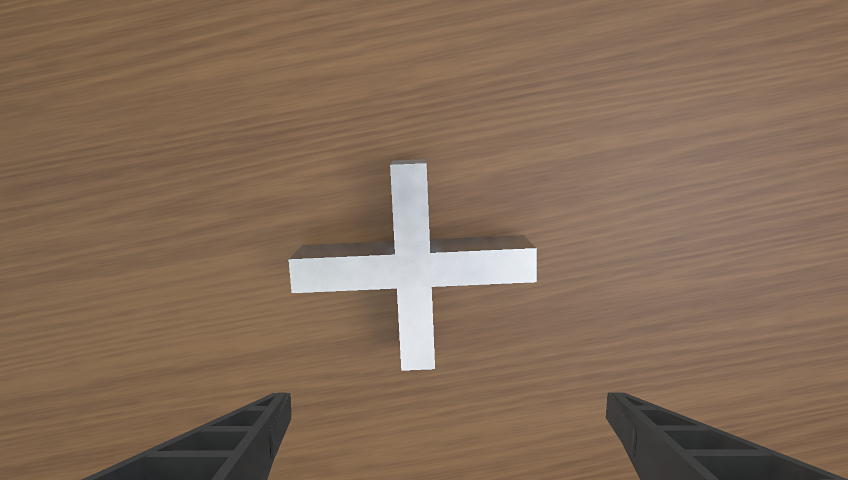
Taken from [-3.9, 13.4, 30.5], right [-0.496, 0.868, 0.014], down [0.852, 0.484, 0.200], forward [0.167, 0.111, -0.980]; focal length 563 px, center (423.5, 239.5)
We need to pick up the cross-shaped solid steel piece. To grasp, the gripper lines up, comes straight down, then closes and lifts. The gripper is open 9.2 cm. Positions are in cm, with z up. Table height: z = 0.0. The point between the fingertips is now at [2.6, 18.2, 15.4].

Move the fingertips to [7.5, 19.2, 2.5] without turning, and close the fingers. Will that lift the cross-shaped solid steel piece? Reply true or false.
false
